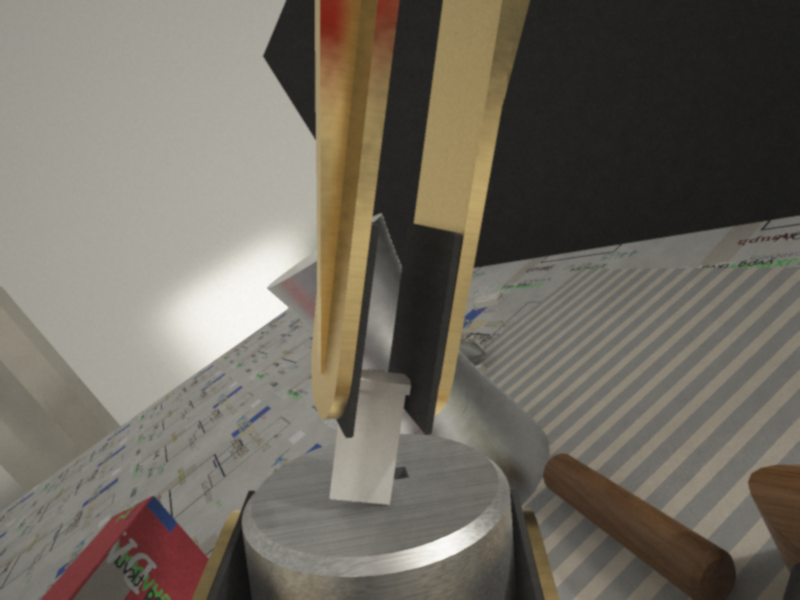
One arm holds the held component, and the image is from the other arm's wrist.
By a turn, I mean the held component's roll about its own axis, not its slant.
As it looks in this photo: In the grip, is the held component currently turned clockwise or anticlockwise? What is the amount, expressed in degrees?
Clockwise, 18 degrees
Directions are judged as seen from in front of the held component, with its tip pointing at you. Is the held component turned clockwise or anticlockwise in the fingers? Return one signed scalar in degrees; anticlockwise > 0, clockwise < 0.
18
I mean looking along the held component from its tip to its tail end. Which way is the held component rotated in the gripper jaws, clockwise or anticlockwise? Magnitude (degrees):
Anticlockwise, 18 degrees
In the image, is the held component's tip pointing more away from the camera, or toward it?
Away
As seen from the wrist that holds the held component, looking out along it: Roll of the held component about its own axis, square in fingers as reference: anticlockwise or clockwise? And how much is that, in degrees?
Clockwise, 18 degrees
